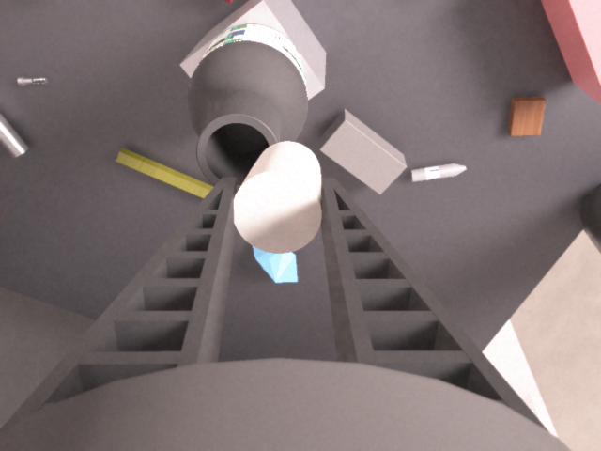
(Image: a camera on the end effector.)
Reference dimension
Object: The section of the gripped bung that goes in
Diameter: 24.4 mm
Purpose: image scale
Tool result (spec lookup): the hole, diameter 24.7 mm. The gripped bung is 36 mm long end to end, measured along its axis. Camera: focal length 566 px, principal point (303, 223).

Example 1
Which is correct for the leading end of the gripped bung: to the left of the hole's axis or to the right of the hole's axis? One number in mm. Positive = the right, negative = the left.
18
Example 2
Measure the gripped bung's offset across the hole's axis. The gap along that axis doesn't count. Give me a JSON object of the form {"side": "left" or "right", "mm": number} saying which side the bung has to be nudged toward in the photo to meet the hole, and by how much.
{"side": "left", "mm": 18}
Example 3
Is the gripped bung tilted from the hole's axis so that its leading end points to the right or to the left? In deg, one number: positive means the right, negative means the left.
6
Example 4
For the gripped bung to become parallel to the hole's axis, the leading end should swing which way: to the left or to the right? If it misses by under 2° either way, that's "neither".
left
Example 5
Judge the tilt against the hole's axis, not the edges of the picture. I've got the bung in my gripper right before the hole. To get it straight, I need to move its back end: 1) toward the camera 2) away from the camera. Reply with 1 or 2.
2
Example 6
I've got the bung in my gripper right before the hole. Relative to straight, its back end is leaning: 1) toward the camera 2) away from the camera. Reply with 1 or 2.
1
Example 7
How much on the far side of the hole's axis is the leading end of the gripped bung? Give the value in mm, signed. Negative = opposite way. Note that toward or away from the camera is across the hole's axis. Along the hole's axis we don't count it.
-2
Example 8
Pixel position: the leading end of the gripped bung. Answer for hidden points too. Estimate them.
(288, 172)
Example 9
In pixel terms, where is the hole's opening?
(238, 154)
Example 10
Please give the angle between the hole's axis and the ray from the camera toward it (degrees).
21
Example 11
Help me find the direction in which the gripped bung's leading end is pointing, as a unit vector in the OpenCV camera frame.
[0.07, -0.41, 0.91]
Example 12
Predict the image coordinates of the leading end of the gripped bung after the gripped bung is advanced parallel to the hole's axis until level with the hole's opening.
(287, 153)
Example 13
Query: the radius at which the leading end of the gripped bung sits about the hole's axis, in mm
19
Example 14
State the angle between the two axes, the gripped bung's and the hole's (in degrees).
6
